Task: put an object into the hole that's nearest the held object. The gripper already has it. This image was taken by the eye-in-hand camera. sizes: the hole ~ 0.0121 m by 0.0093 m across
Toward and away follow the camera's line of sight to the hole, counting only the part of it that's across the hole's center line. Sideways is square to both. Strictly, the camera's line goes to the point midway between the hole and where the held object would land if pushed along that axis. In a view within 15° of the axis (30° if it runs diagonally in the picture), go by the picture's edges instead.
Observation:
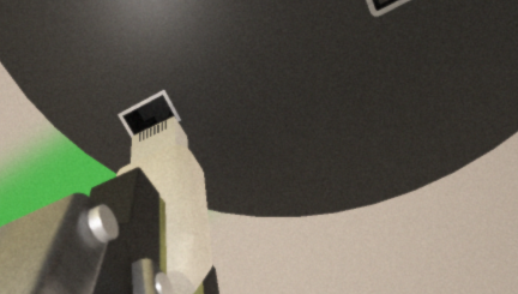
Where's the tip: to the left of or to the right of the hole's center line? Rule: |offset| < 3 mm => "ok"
Right
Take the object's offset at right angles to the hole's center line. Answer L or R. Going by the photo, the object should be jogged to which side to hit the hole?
L
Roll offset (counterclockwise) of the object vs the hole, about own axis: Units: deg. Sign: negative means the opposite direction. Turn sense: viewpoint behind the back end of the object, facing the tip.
-1
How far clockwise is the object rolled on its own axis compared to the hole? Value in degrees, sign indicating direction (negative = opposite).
1
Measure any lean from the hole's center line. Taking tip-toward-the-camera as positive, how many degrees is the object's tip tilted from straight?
12 degrees
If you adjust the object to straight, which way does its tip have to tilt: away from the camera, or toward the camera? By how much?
Away from the camera, 12 degrees
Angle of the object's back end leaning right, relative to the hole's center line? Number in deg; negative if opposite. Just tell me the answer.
12
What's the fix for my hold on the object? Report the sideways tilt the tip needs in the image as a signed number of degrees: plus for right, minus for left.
12°
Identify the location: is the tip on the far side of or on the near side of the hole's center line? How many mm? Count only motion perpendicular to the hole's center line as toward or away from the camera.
0 mm
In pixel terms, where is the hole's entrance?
(149, 117)
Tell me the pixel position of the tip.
(159, 135)
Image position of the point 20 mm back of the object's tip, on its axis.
(160, 189)
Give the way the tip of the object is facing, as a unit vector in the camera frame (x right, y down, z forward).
[-0.02, -0.70, 0.71]
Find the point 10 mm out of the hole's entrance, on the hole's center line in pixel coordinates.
(143, 130)
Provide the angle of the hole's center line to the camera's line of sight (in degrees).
19°
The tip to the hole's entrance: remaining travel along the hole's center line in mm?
9 mm
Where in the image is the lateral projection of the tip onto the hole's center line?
(144, 128)
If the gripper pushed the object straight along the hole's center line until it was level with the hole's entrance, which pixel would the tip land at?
(163, 124)
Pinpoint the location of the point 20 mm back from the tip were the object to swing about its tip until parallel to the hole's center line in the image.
(148, 168)
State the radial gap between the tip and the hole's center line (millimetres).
4 mm
